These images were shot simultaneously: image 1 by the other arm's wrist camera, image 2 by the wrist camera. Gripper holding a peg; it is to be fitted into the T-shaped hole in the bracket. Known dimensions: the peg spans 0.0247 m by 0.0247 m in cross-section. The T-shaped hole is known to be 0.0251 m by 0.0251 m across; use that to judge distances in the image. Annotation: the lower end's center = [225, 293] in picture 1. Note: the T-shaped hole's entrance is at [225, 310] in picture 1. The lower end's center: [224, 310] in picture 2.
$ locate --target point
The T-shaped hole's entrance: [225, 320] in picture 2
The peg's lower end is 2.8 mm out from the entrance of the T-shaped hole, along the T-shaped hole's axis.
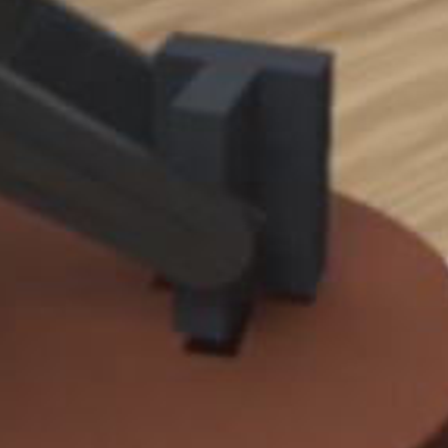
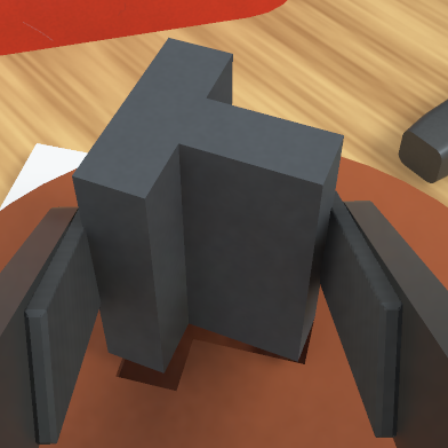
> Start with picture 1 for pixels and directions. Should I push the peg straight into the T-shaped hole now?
No. Turn the peg 7 deg anticlockwise, as seen from its tail end. Then push it straight in.
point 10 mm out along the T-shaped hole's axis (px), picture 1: [225, 252]
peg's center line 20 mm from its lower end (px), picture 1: [225, 175]
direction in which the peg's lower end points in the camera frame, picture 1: [0.02, 0.88, 0.47]
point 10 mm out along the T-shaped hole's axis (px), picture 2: [225, 281]
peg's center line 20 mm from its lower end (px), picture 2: [224, 222]
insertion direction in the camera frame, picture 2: [0.01, 0.65, 0.76]
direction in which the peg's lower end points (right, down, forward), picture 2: [0.01, 0.65, 0.76]
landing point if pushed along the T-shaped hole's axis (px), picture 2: [224, 321]
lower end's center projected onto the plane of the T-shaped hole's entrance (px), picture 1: [224, 309]
